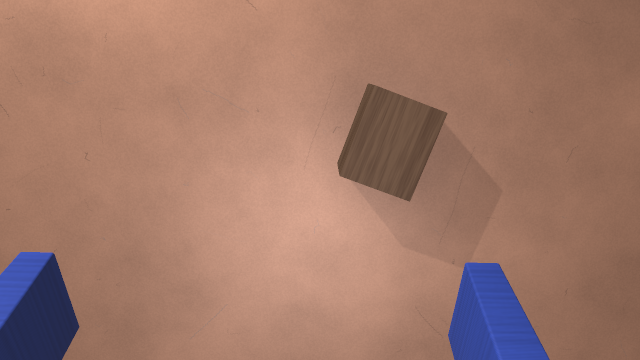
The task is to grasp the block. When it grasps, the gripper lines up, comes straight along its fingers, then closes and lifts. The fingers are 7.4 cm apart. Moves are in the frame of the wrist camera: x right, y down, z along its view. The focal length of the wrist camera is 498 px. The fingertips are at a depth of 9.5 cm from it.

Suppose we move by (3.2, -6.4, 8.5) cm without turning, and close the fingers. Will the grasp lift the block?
No.
